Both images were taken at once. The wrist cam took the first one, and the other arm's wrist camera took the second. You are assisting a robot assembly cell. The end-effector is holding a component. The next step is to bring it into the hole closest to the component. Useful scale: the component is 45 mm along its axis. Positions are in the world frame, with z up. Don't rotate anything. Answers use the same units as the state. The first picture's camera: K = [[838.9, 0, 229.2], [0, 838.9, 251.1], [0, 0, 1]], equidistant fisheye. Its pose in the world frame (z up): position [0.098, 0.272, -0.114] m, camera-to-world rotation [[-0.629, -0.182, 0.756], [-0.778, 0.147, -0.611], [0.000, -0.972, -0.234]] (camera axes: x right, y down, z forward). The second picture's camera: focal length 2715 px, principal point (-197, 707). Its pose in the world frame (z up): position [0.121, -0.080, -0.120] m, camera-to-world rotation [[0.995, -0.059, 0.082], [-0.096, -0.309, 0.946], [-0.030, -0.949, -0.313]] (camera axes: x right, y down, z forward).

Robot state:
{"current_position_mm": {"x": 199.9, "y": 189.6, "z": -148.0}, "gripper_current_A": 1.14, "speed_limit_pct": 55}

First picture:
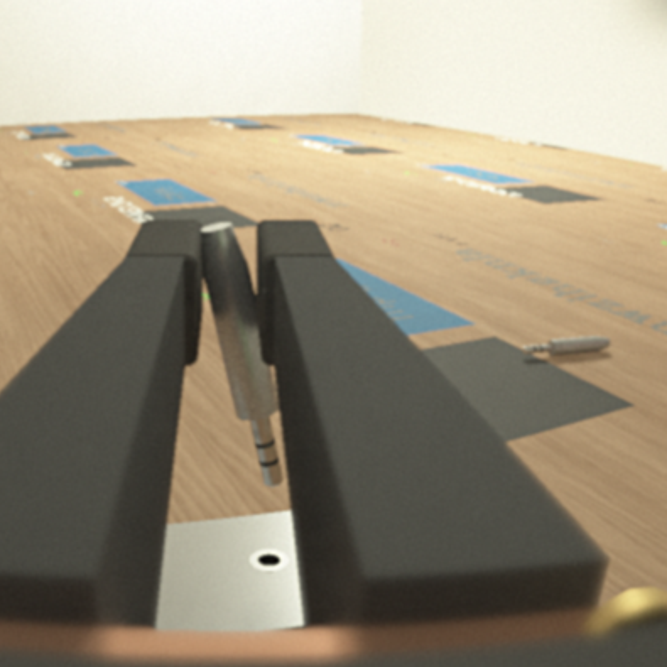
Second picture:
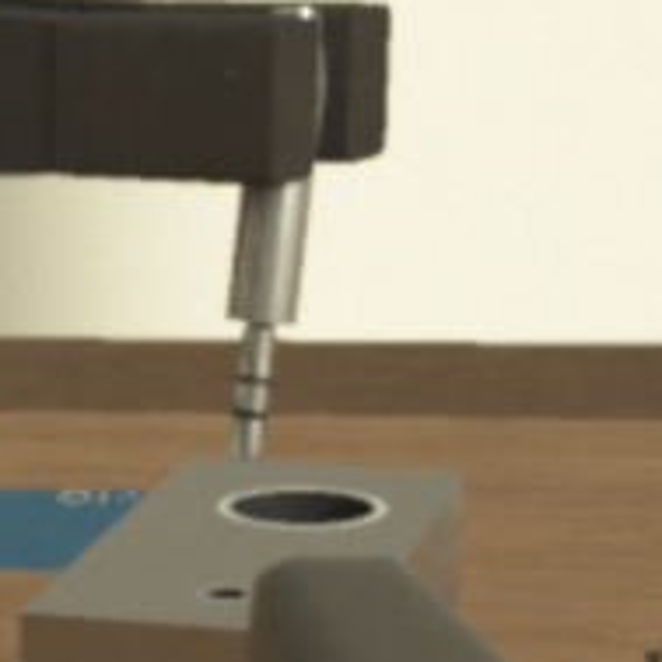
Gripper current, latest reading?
1.14 A
